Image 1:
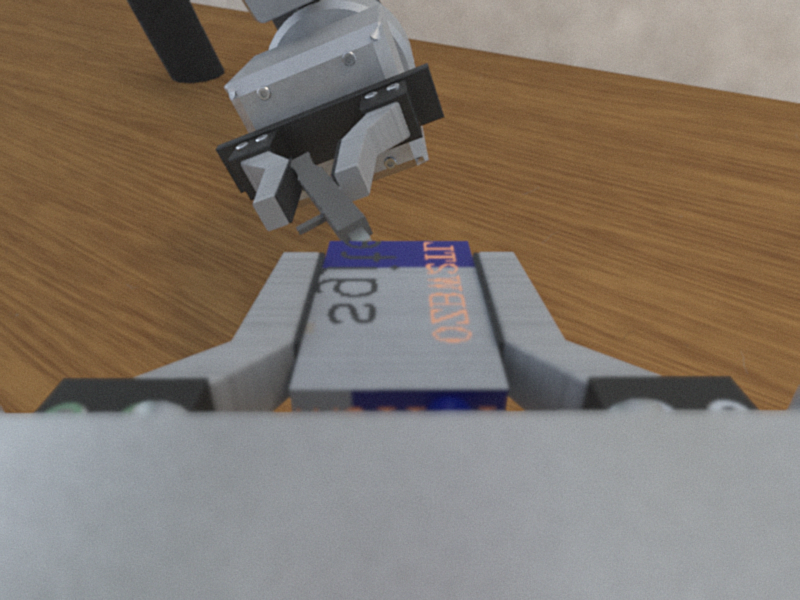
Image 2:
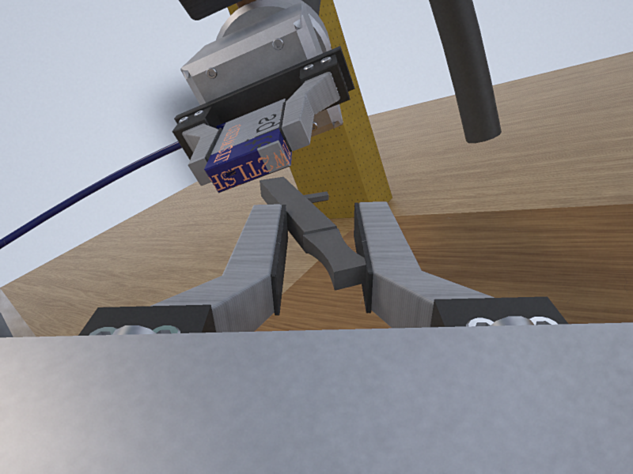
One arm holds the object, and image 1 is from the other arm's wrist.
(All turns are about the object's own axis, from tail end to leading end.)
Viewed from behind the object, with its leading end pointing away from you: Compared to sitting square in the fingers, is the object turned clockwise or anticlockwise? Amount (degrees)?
Anticlockwise, 1°
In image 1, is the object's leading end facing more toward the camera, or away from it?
Toward
